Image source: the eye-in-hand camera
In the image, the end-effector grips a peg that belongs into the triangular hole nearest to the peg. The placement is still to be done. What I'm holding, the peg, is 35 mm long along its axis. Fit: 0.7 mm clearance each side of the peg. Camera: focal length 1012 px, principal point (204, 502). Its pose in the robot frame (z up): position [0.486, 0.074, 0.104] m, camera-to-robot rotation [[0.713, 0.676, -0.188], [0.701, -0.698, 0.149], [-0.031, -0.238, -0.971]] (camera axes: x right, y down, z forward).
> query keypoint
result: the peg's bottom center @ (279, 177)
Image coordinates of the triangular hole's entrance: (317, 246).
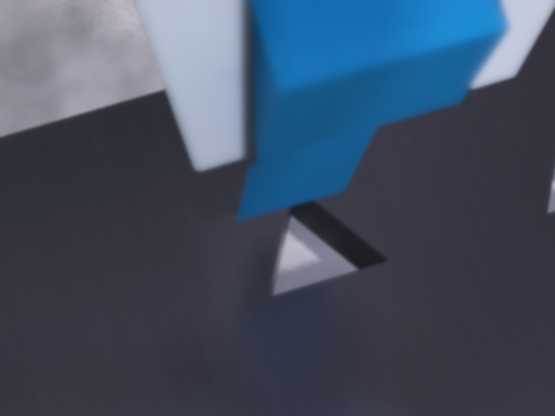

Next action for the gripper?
Tilt the peg's rear end 6.2 degrees left and 9.9 degrees away from the camera, pivoting on its bottom. Shift the peg 4.2 mm right and 1.1 mm toward the camera. Then slide it straight in.
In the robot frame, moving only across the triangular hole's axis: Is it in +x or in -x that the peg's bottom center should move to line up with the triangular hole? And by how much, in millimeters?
+x, 4.0 mm
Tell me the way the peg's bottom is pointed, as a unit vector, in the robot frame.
[-0.19, 0.07, -0.98]
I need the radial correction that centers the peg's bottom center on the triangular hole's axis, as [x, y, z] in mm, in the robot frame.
[4.0, 1.6, 0.0]
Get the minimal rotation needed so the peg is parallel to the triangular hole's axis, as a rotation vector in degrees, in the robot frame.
[-4, -11, 0]
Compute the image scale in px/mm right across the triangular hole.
10.3
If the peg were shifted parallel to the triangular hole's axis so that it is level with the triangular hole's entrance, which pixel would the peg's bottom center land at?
(275, 232)
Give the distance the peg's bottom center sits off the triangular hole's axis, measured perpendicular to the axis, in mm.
4.4 mm
